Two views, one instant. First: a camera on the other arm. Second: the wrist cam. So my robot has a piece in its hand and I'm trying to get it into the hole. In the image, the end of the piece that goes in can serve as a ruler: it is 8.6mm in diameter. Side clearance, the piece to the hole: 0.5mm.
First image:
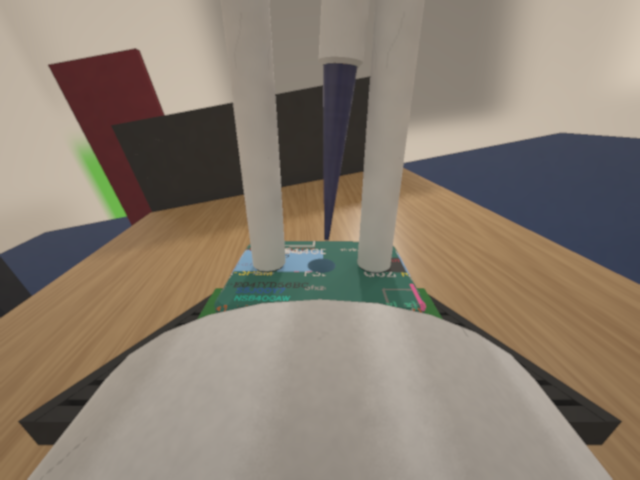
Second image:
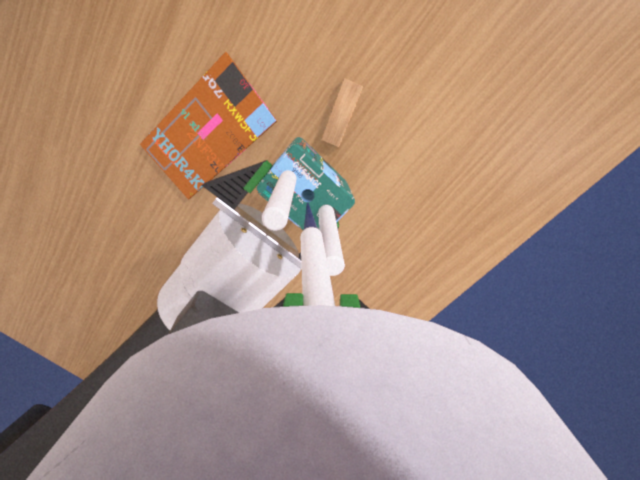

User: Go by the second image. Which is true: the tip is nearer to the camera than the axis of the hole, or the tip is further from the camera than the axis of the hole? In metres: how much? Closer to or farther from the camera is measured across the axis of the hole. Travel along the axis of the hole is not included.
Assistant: Further, 0.002 m
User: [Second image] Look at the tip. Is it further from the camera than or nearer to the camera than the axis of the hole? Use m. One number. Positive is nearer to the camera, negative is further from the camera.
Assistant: -0.002
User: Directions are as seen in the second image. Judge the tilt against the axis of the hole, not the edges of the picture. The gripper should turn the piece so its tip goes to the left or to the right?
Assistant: So the tip goes to the right.
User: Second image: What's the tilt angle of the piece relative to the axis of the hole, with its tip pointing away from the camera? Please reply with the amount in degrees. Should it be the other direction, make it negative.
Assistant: -2
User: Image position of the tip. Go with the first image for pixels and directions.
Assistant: [326, 239]
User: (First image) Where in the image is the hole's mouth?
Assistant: [321, 265]
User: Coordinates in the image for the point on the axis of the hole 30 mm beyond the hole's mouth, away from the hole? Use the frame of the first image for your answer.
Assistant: [321, 177]
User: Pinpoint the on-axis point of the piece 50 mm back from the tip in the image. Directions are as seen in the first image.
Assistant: [341, 52]
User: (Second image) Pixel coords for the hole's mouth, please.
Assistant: [307, 195]
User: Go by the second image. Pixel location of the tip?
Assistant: [307, 203]
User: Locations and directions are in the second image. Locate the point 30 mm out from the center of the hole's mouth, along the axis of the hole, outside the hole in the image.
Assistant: [306, 210]
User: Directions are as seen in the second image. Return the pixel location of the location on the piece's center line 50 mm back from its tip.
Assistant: [311, 238]
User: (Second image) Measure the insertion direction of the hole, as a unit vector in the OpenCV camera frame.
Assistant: [-0.02, -0.45, 0.89]
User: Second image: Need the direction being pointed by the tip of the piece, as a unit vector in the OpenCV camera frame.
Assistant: [-0.08, -0.47, 0.88]
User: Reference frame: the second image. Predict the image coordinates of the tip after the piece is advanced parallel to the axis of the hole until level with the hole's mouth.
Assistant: [307, 198]
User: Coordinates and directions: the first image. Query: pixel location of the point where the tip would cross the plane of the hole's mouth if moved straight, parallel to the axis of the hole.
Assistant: [326, 268]
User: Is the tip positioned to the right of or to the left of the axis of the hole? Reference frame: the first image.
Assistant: Right
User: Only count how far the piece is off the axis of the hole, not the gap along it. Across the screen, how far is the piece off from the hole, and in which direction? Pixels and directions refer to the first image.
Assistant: 2 mm to the right
